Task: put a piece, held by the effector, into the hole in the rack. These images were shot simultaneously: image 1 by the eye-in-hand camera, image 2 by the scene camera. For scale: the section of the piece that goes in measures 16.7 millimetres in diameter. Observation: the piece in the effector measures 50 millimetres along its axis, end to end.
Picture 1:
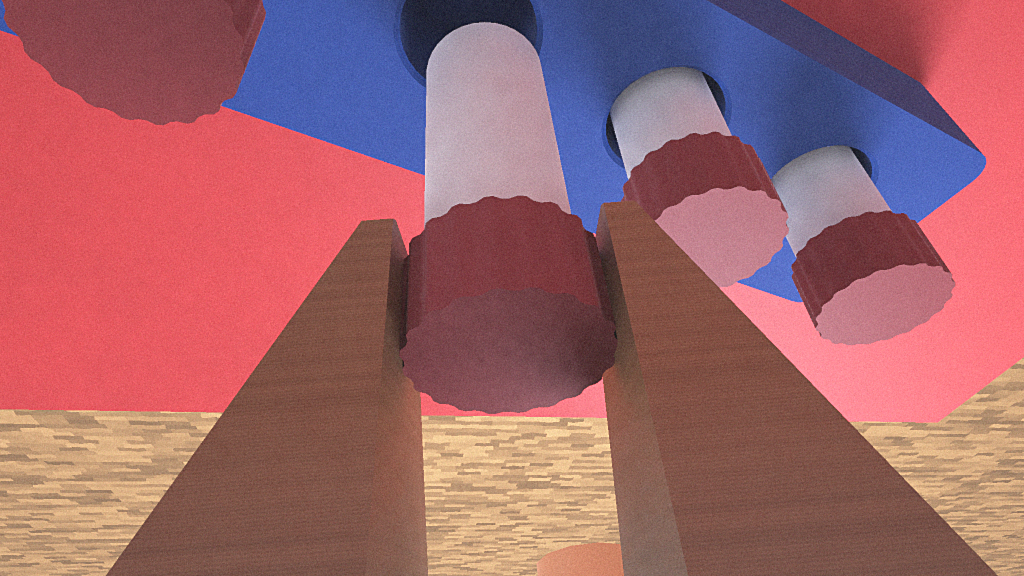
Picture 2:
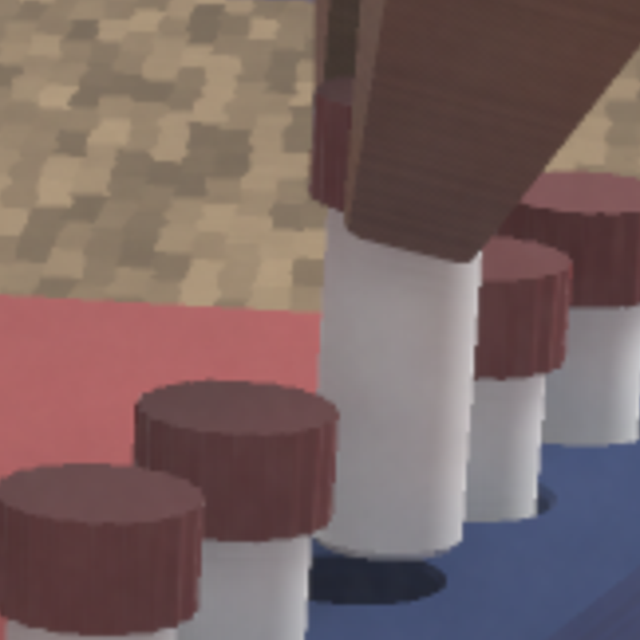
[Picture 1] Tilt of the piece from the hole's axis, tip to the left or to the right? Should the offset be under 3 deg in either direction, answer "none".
none
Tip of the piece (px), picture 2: [384, 540]
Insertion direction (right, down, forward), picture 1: [-0.06, -0.76, 0.65]
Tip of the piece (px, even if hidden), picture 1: [484, 74]
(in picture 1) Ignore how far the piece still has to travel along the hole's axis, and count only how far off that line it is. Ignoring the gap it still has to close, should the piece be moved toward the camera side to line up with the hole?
Yes
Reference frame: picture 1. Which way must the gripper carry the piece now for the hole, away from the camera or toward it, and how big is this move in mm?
Toward the camera, 4.0 mm.
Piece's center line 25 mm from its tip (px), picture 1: [494, 186]
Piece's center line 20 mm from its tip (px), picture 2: [395, 364]
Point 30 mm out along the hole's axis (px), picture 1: [474, 169]
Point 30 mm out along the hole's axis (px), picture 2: [365, 310]
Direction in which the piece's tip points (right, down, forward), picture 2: [-0.01, 0.94, 0.34]
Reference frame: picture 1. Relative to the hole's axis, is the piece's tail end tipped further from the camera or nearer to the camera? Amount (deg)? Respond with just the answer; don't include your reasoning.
0 deg
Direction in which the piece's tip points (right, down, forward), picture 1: [-0.08, -0.76, 0.65]
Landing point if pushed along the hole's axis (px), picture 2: [382, 570]
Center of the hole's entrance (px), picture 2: [347, 575]
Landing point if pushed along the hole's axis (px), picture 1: [483, 61]
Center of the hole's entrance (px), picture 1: [469, 36]
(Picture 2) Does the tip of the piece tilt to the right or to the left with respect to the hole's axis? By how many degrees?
0 deg
